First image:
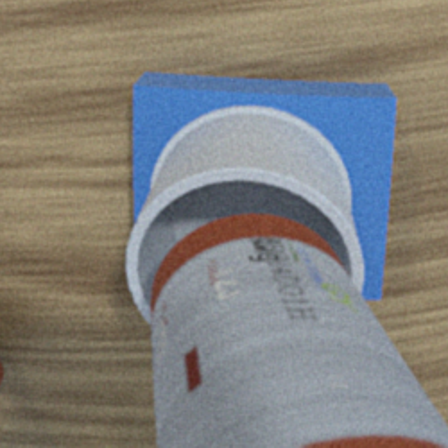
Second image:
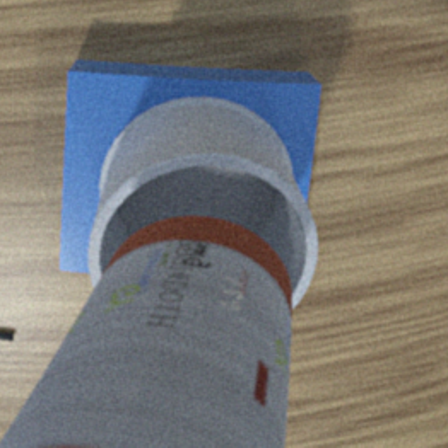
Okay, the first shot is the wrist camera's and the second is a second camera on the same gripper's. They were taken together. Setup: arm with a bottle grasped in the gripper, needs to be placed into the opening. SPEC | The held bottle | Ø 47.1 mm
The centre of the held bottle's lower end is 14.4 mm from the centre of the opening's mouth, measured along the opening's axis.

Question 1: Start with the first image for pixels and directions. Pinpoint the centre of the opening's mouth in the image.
x=244, y=277
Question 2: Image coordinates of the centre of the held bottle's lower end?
x=249, y=297
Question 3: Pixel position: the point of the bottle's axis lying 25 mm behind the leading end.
x=266, y=352
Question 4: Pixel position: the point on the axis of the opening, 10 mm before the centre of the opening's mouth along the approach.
x=242, y=296
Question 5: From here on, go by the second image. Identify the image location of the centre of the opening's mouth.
x=203, y=260
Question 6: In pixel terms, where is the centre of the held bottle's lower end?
x=197, y=294
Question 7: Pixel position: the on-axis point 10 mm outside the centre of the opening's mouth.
x=205, y=278
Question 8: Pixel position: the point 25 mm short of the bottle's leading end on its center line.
x=181, y=350
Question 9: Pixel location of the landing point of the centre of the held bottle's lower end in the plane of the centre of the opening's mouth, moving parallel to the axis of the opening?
x=196, y=267
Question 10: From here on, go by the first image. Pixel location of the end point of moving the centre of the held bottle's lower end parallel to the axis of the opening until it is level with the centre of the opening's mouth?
x=251, y=269
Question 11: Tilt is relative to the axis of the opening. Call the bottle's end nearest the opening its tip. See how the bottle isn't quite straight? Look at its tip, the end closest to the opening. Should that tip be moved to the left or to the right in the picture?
Right
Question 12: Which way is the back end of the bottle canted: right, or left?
It's canted right.
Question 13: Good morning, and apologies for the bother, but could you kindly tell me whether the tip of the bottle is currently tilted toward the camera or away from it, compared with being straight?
Away
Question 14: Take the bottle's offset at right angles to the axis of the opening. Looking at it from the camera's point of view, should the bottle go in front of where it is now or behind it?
behind
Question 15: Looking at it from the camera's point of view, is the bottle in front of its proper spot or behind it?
front
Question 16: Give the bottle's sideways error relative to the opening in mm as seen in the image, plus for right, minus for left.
+1.7 mm
